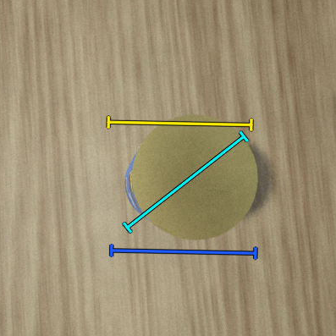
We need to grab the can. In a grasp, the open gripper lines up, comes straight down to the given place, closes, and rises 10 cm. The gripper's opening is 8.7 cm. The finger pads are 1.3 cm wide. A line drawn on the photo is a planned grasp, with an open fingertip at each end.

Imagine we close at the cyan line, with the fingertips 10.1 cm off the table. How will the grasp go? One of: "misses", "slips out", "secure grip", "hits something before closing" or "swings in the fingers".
secure grip
